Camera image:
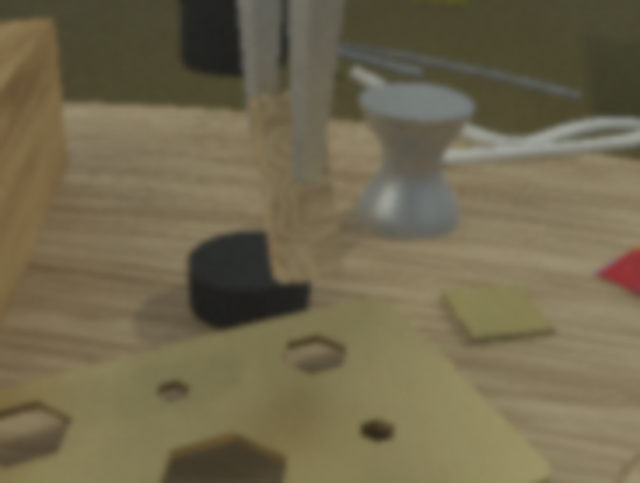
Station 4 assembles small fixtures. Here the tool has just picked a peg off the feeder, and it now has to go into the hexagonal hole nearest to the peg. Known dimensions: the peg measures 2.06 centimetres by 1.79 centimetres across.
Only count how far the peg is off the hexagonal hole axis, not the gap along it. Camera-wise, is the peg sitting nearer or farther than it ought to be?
farther
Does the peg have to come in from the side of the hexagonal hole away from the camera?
Yes
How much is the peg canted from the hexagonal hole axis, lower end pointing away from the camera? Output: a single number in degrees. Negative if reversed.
-17
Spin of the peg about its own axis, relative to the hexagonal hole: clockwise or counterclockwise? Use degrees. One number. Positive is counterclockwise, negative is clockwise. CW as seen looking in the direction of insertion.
+23
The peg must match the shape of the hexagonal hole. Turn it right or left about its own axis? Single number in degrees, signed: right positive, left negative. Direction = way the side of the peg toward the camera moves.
-23
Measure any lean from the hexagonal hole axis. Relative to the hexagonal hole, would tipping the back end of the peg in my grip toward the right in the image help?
Yes
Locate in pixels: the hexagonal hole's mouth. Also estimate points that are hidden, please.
x=314, y=353
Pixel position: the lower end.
x=308, y=273
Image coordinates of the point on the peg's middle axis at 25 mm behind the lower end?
x=296, y=187
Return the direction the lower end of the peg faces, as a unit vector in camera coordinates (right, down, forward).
[0.11, 0.90, 0.41]
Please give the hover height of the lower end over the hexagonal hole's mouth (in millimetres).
24.1
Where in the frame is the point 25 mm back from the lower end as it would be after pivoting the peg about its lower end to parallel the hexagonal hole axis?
x=309, y=193
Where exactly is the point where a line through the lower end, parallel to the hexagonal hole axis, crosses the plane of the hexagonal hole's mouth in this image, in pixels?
x=306, y=344
